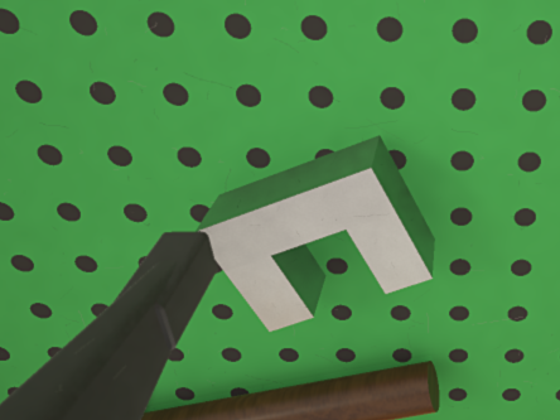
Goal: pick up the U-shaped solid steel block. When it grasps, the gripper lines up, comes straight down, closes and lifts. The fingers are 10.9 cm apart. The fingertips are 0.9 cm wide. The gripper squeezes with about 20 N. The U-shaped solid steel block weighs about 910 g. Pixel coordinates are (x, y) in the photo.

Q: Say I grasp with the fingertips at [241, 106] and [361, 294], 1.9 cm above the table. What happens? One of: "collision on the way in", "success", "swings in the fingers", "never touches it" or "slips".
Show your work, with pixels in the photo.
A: Way in: clear.
The fingers overlap it by 1.1 cm from their tips.
Width at the pads: 2.3 cm
Once gripped, the pads press on it head-on.
Weight: about 910 g
Center of mass: [318, 228], 1.6 cm horizontally from the middle of where it's gripped
The pads can hold that.
Answer: success
